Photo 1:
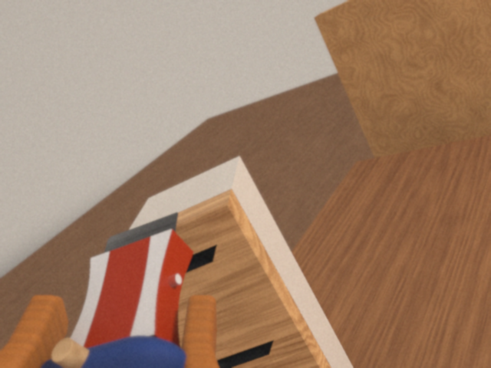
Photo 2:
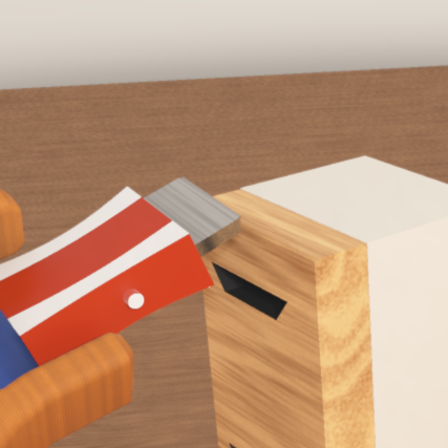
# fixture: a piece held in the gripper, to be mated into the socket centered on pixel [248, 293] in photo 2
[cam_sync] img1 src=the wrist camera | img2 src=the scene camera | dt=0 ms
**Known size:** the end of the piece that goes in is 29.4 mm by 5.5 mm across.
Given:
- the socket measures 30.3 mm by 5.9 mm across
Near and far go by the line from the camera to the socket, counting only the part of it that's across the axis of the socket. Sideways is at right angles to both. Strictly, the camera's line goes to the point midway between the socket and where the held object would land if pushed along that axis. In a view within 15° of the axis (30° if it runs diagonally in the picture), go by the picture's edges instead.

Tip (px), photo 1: (147, 229)
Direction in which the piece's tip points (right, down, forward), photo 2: [0.77, -0.52, 0.36]
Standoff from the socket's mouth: 4.7 mm
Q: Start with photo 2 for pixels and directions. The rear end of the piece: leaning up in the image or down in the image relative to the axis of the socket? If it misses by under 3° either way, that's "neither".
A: Down
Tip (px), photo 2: (215, 206)
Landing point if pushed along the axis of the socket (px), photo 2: (235, 200)
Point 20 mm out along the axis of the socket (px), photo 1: (173, 298)
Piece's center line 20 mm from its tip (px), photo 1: (136, 277)
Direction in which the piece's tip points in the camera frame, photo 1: [0.02, -0.68, 0.73]
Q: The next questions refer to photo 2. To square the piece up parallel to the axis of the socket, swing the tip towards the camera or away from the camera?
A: Away
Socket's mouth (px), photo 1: (184, 265)
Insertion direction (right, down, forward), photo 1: [0.07, -0.38, 0.92]
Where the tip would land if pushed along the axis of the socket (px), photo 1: (150, 222)
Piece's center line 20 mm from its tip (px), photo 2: (131, 256)
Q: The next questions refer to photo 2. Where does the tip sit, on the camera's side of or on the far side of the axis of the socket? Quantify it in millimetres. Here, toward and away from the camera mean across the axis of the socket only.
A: 6.3 mm to the camera's side
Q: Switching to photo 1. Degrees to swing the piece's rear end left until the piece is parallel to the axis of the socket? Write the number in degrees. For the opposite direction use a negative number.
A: 11
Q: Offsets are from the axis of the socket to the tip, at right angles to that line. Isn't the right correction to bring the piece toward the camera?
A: No
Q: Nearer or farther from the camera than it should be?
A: nearer
